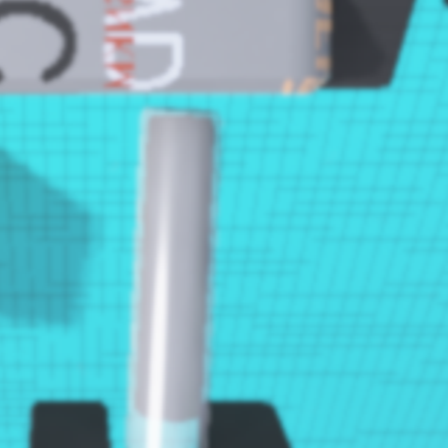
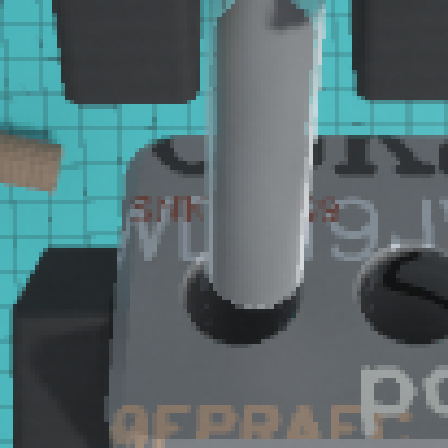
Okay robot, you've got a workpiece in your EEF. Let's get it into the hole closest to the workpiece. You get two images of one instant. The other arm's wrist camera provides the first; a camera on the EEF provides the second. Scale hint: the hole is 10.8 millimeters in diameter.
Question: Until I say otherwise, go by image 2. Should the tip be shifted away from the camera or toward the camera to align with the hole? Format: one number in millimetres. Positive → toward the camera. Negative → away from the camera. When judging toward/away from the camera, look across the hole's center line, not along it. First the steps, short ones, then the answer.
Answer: Image 2: tip at (254, 271), hole at (241, 292)
Image 1: tip at (182, 109), hole at (194, 86)
Let g be the gap along the axis, d the offset away from image 2's camera, and s the offset to the right in image 2
s ≈ 1.3 mm
In image 2 it looks 1.8 mm out along the axis: 0.53 g + 0.85 d - 0.01 s = 1.8
In image 1 it looks 2.7 mm out along the axis: 1.0 g - 0.05 d = 2.7
Solving: g = 2.7 mm, d = 0.4 mm
Answer: 0.4
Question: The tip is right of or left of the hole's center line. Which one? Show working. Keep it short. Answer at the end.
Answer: Tip at (254, 271), hole at (241, 292)
Gap along the axis ≈ 2.7 mm
Pushed straight in, it lands at (255, 287)
Its miss has a component of 14.1 px right
Scale that way ≈ 10.59 px/mm
Offset = 14.1 / 10.59 = 1.3 mm
Answer: right
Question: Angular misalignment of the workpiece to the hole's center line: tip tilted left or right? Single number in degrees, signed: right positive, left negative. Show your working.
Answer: Tip at (254, 271)
30 mm back along its center line: (263, 67)
If it were straight, that would be at (247, 67)
The difference has a component of 15.9 px right
At about 12.53 px/mm, that's 15.9 / 12.53 = 1.3 mm
Its rear end leans asin(1.3 / 30) = 2° that way, so its tip points left
Answer: -2
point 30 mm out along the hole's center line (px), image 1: (193, 351)
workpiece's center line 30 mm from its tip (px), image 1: (169, 372)
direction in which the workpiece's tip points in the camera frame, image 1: [0.04, -1.00, -0.03]
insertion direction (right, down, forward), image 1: [0.00, -1.00, -0.03]
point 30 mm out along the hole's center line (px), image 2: (232, 94)
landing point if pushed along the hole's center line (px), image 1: (182, 86)
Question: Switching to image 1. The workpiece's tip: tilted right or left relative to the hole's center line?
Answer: right
